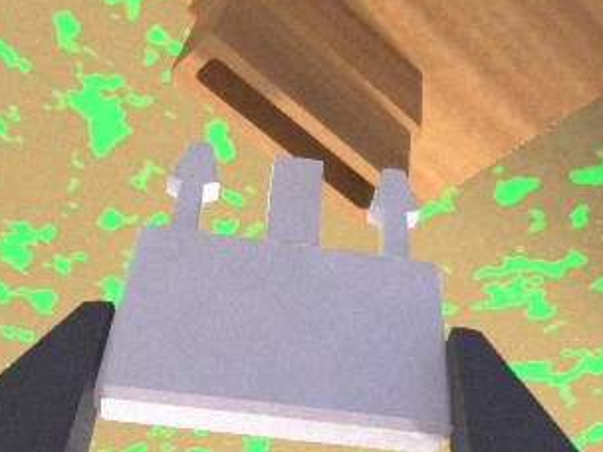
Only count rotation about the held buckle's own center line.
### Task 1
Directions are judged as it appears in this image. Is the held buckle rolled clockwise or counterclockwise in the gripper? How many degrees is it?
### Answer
clockwise, 5°

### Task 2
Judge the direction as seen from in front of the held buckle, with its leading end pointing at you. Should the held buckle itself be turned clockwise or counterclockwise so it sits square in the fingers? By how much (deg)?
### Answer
clockwise, 5°
